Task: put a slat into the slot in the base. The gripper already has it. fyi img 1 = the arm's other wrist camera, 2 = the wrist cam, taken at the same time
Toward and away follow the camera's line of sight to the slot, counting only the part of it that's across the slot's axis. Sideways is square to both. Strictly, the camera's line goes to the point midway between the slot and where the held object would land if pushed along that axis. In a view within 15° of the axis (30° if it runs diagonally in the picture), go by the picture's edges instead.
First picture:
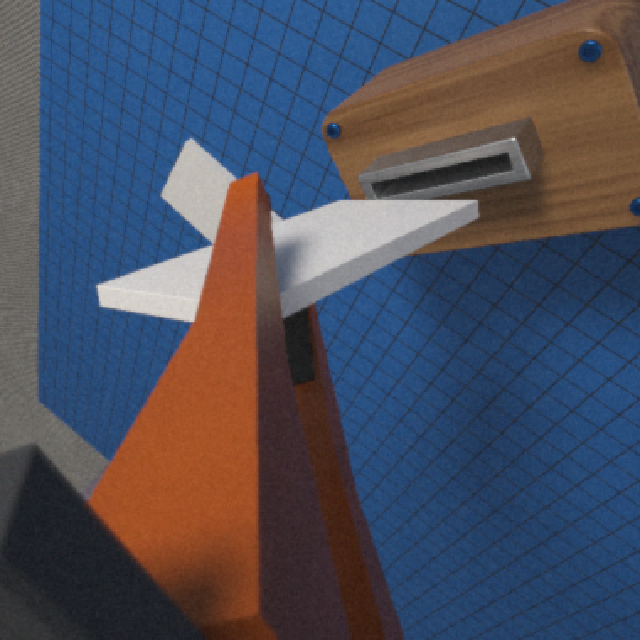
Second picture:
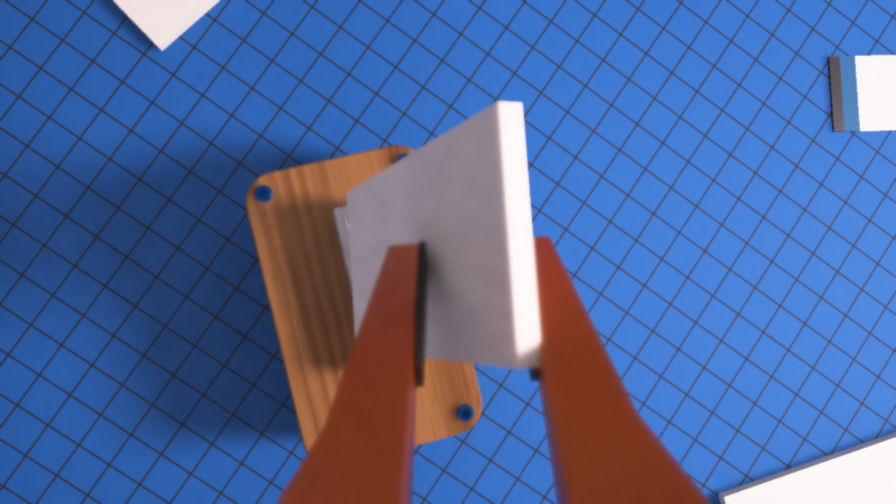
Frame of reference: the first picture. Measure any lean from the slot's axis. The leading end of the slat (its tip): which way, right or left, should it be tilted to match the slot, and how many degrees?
Left, 14°
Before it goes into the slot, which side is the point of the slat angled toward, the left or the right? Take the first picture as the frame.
It's angled toward the right.
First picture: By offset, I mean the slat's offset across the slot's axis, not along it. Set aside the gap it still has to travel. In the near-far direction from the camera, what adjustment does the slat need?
Move it nearer the camera.
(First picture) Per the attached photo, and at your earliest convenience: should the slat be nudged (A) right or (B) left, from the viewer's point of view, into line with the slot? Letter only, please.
A
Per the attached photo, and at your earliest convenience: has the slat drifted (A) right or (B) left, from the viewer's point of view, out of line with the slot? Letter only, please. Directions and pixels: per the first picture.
B
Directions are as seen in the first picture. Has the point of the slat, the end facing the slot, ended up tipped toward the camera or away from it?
Away from it
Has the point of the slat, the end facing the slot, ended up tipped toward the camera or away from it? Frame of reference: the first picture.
Away from it
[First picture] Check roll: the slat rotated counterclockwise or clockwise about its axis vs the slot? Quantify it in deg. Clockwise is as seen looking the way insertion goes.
10° clockwise
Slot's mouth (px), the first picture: [436, 178]
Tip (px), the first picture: [405, 208]
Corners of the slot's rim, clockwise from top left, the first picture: [369, 184], [506, 153], [513, 171], [376, 199]
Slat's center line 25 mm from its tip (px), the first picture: [350, 230]
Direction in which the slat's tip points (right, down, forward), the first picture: [0.66, -0.23, 0.72]
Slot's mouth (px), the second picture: [373, 289]
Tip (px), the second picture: [359, 270]
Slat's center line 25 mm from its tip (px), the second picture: [392, 262]
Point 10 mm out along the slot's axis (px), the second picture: [373, 289]
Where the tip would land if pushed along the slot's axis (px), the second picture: [359, 270]
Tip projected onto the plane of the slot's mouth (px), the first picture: [420, 190]
